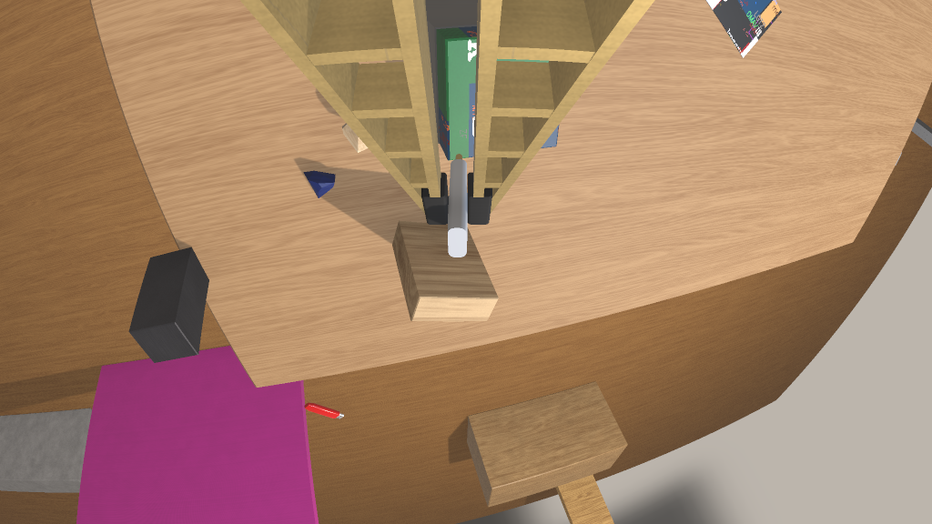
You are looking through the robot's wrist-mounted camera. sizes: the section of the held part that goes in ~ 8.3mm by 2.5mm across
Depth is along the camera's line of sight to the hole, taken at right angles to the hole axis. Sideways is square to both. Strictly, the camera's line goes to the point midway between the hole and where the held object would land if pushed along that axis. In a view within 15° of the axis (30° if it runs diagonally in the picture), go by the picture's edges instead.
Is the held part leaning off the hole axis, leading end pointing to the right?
Yes
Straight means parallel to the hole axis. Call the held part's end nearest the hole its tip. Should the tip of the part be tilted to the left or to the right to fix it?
The tip should be tilted to the left.
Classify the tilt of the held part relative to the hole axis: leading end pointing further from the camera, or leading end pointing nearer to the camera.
Further
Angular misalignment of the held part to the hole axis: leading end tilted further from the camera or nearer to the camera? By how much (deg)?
8 degrees further
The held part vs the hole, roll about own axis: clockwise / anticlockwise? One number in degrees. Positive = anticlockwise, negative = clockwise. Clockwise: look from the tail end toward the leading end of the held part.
0
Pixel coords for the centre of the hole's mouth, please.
[477, 126]
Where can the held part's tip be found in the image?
[459, 163]
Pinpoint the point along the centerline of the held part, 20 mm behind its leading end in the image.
[458, 193]
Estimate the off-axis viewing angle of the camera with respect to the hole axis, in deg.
32
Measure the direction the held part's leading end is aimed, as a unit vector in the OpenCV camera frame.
[0.00, -0.68, 0.73]
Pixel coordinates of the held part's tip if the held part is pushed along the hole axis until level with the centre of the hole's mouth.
[448, 142]
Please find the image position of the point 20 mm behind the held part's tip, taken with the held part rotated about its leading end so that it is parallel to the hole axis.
[474, 192]
